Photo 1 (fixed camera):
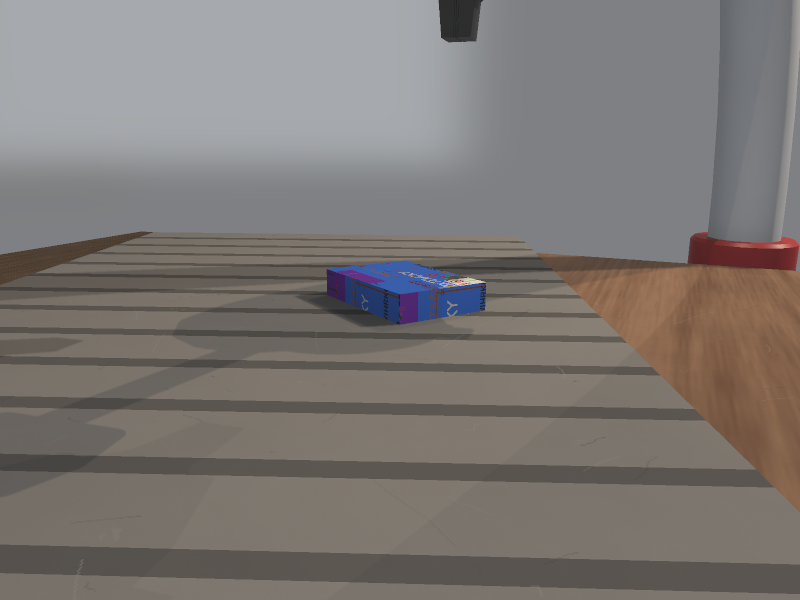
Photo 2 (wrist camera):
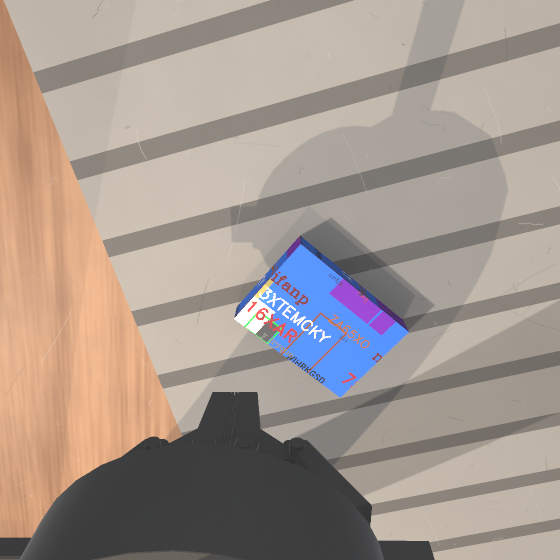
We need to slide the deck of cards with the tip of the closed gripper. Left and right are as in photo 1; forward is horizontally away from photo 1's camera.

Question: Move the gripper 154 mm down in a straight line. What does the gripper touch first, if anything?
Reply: The deck of cards
